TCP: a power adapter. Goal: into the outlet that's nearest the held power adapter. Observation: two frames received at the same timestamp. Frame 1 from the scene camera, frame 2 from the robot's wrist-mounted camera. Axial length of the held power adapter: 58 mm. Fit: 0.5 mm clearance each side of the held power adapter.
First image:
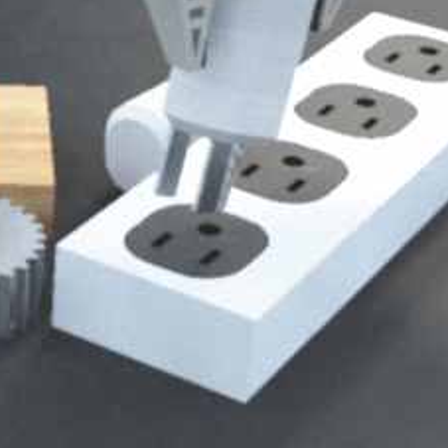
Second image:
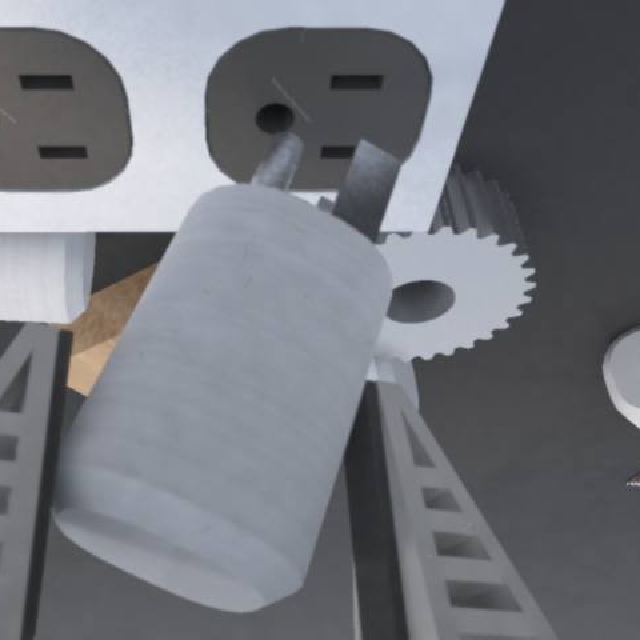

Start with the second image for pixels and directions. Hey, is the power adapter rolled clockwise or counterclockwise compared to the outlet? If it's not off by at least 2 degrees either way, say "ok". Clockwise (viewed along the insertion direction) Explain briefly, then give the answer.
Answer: Across its tip, its midline runs from (274, 135) to (377, 191)
Matched to the outlet, that would run from (270, 149) to (384, 178)
So it's rolled about 19° clockwise
Answer: clockwise
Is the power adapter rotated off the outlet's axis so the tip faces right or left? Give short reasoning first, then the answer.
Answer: Tip at (326, 163)
50 mm back along its center line: (190, 485)
If it were straight, that would be at (368, 512)
The difference has a component of 173.4 px left
At about 9.85 px/mm, that's 173.4 / 9.85 = 17.6 mm
Its tail end leans asin(17.6 / 50) = 21° that way, so its tip points right
Answer: right
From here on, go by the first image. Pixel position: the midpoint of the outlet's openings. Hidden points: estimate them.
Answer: (197, 239)
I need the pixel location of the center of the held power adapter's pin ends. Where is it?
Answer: (198, 205)
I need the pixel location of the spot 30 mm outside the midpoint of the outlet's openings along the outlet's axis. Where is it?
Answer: (209, 121)
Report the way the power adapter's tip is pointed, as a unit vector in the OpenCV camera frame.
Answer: [-0.22, 0.93, 0.29]
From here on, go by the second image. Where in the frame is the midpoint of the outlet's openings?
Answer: (315, 119)
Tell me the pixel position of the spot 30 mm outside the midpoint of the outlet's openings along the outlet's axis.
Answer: (333, 280)
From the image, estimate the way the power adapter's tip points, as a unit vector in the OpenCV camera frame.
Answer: [0.35, -0.77, 0.53]
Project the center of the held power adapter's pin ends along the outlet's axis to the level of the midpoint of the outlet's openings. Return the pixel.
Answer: (321, 119)
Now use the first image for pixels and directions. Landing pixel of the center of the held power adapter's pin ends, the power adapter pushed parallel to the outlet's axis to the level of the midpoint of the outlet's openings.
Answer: (195, 241)
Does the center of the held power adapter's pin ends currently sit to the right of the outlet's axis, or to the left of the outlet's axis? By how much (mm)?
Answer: left, 0.4 mm
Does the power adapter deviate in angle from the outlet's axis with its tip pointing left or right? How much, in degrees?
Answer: left, 8 degrees
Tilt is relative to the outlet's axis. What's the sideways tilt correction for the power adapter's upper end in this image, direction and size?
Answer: Left, 8°
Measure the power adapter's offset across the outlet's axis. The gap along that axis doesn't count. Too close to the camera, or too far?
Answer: Too close.
